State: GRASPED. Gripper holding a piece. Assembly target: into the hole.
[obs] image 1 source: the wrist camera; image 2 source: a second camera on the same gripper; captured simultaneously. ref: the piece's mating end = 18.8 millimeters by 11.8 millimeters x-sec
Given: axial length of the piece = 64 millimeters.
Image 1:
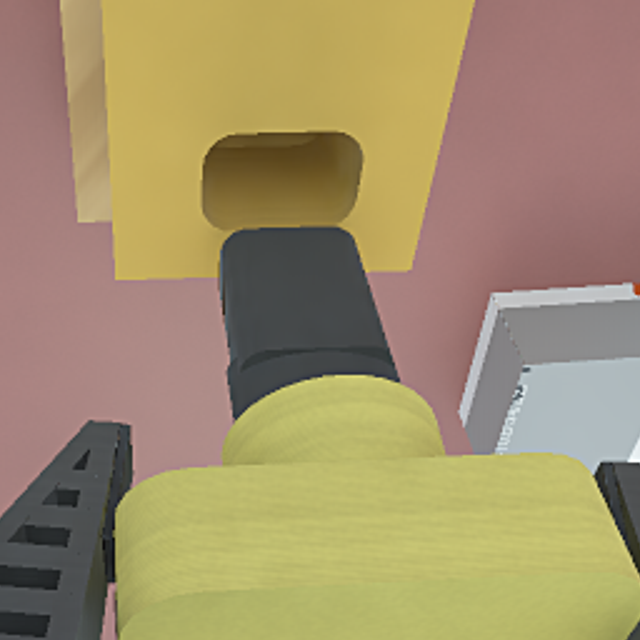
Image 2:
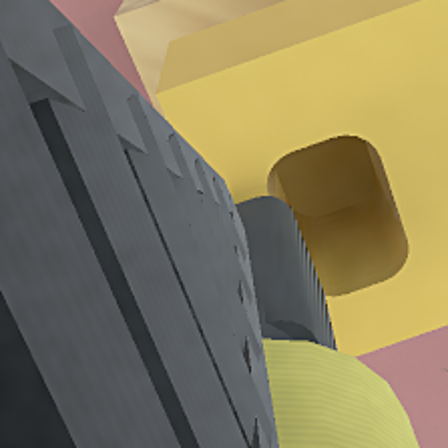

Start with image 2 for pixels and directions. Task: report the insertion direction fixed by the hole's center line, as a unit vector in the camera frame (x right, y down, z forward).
[-0.12, -0.37, 0.92]
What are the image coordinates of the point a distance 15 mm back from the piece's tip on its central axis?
(269, 342)
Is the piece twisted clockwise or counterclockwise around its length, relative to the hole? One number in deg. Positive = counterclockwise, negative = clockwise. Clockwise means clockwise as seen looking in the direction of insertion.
0
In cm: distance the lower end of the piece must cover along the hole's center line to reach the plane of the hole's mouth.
0.24 cm
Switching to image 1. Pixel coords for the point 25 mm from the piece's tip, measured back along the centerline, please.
(313, 383)
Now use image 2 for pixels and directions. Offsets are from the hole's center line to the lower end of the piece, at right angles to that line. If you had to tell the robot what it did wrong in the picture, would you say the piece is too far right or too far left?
I'd say it's too far left.
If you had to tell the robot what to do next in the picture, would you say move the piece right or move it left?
I'd say move it right.
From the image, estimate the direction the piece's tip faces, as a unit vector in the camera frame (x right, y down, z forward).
[-0.12, -0.37, 0.92]
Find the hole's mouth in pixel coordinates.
(339, 219)
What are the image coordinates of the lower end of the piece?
(262, 266)
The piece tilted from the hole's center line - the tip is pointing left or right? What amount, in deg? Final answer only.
0°
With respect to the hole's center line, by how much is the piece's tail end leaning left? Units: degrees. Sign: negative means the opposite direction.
0
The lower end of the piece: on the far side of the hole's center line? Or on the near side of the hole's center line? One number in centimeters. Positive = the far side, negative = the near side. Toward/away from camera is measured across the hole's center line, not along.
0.29
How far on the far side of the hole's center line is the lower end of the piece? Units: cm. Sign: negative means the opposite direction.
0.29
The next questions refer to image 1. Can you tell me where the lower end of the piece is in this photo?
(285, 262)
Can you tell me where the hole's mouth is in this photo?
(281, 183)
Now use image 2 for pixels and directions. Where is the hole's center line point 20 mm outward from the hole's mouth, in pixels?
(369, 313)
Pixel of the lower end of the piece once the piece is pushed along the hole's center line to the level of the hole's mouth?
(261, 256)
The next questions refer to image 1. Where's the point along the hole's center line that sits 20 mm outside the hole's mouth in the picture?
(304, 274)
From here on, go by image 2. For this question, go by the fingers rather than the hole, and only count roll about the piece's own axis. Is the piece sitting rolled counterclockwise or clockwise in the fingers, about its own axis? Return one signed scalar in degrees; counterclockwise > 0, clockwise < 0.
0
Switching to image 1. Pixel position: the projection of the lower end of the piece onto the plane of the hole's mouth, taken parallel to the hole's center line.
(282, 252)
